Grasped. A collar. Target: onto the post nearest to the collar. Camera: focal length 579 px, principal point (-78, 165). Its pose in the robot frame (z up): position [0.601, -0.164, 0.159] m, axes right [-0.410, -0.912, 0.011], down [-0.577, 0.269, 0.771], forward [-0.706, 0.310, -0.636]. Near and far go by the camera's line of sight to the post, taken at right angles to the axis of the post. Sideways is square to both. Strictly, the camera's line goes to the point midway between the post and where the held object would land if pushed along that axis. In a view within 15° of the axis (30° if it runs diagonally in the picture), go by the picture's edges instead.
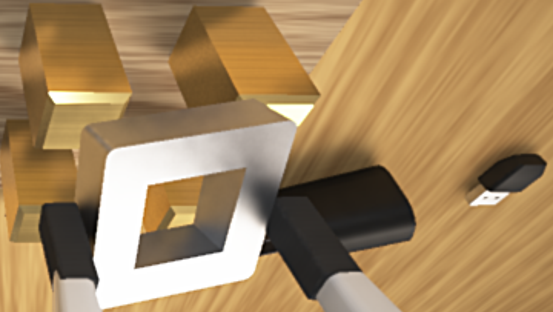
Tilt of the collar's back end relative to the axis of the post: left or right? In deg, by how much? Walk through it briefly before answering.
Leading end at (157, 192)
10 mm back along its center line: (180, 214)
If it were straight, that would be at (168, 225)
The difference has a component of 14.5 px right
At about 4.43 px/mm, that's 14.5 / 4.43 = 3.3 mm
Its back end leans asin(3.3 / 10) = 19° that way, so its leading end points left
Answer: Right, 19°
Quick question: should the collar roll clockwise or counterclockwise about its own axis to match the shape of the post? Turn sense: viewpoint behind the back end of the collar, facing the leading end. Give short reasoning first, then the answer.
Across its leading end, its midline runs from (73, 207) to (238, 178)
Matched to the post, that would run from (73, 204) to (237, 181)
So it's rolled about 2° counterclockwise
Answer: Clockwise
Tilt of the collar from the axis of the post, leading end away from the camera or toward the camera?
Away
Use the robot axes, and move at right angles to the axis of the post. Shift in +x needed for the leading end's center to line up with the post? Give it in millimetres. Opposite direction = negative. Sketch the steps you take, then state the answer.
Move right ≈ -13.8 mm, along [0.00, -1.00, 0.00]
Move away from the camera ≈ -5.3 mm, along [-1.00, 0.00, 0.00]
x: -13.8 × 0.0 + -5.3 × -1.0 = 5.3 mm
Answer: 5.3
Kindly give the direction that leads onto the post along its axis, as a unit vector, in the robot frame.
[0.00, 0.00, -1.00]
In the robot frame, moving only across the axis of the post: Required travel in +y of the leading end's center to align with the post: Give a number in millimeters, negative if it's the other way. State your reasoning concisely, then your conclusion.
Move right ≈ -13.8 mm, along [0.00, -1.00, 0.00]
Move away from the camera ≈ -5.3 mm, along [-1.00, 0.00, 0.00]
y: -13.8 × -1.0 + -5.3 × 0.0 = 13.8 mm
Answer: 13.8
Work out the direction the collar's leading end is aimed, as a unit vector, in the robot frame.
[-0.23, 0.33, -0.92]
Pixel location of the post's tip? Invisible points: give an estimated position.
(81, 127)
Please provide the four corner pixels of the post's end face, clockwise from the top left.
(55, 102), (124, 103), (105, 149), (42, 148)
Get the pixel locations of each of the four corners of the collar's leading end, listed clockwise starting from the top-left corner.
(81, 124), (259, 96), (220, 247), (66, 278)
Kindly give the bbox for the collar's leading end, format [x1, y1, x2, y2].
[66, 96, 259, 278]
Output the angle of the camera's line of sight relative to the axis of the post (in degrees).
49°
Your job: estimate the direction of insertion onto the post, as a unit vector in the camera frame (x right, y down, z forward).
[-0.01, -0.77, 0.64]
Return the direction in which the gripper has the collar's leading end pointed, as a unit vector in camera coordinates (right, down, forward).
[-0.21, -0.49, 0.85]
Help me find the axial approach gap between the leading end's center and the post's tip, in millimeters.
23.9 mm
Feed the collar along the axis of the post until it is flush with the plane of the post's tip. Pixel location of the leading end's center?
(134, 124)
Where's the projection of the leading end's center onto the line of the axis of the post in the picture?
(99, 195)
